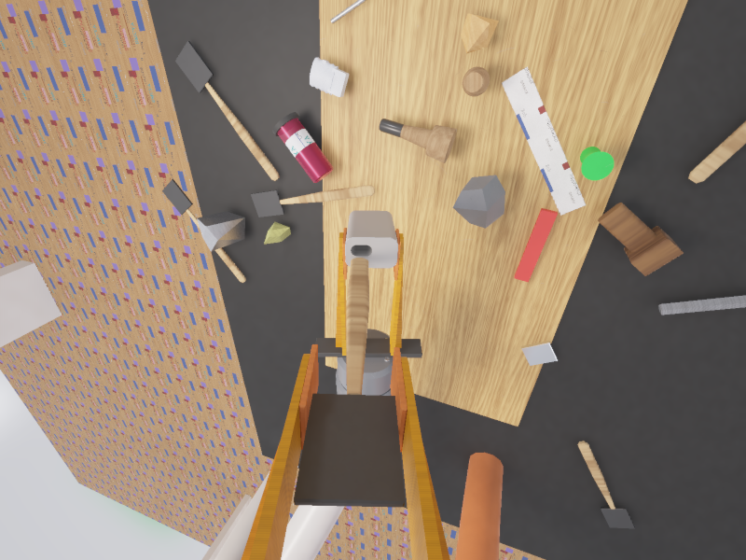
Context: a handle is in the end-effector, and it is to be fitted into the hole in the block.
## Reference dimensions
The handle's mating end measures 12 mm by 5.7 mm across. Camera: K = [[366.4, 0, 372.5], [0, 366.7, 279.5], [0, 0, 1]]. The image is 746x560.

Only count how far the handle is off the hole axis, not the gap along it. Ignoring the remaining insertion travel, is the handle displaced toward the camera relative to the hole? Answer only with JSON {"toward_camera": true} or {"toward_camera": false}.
{"toward_camera": false}
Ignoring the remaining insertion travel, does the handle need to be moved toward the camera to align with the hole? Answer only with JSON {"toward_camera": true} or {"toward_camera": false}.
{"toward_camera": true}
